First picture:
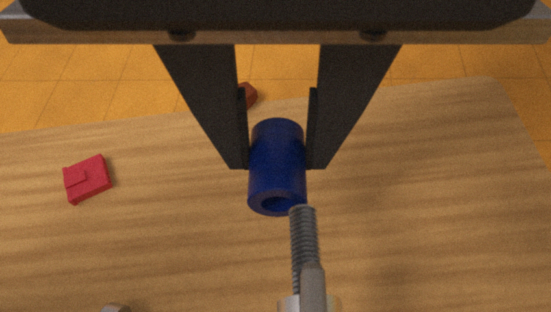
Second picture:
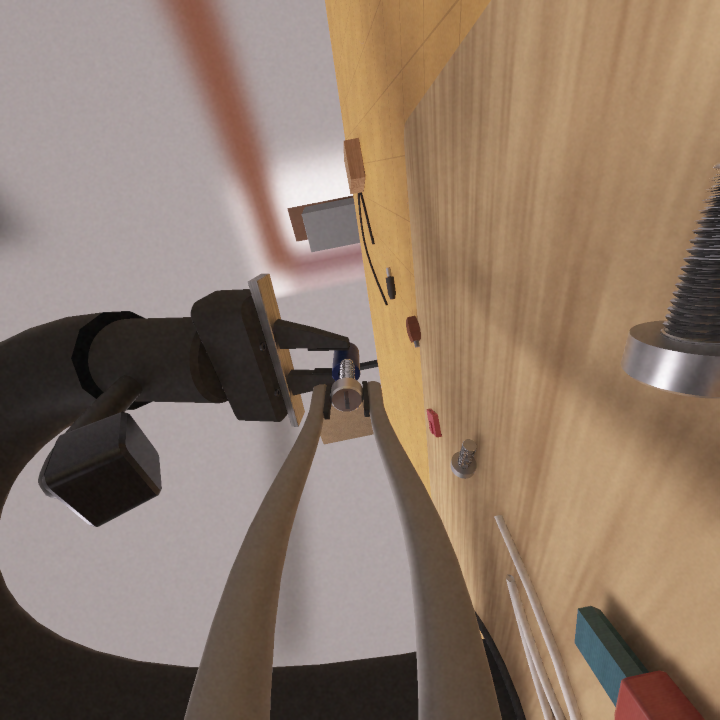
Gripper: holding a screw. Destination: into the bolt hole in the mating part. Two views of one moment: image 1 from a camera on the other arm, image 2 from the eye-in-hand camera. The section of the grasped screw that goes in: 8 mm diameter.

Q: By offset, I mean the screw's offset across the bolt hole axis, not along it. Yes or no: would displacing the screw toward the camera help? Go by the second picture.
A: No
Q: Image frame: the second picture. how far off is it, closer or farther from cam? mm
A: closer, 7.1 mm
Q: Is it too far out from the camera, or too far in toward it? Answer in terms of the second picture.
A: Too far in toward the camera, 7.1 mm.
